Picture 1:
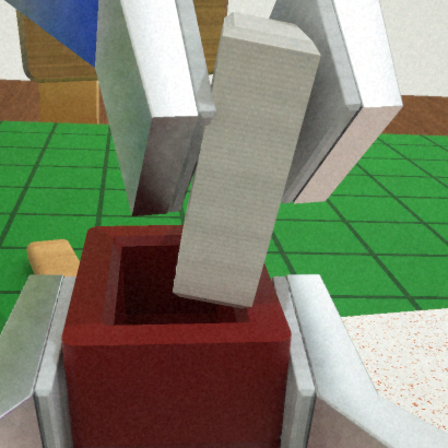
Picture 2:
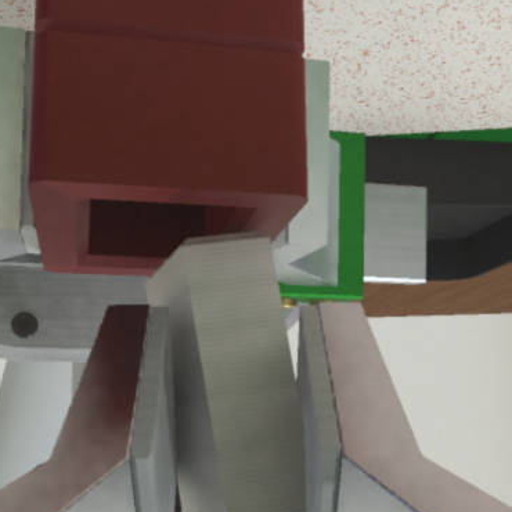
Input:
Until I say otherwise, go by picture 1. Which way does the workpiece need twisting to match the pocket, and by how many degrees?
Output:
Counterclockwise, 6°
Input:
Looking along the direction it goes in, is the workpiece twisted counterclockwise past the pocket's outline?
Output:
No.
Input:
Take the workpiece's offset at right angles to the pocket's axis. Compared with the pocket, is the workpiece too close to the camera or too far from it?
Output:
Too close
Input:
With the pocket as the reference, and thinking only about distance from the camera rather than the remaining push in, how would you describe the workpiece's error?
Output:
Closer to the camera than the target
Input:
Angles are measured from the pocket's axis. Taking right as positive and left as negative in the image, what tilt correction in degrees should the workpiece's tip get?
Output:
10°
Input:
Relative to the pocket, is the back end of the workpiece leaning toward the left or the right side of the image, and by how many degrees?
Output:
Toward the right side, 10 degrees
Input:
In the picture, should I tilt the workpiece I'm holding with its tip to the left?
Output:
No
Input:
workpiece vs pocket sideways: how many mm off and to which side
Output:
5.5 mm, right
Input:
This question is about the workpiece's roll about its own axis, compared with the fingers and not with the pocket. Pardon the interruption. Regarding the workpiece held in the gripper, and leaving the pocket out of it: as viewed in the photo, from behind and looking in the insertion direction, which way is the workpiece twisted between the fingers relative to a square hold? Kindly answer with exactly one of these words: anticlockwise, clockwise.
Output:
clockwise
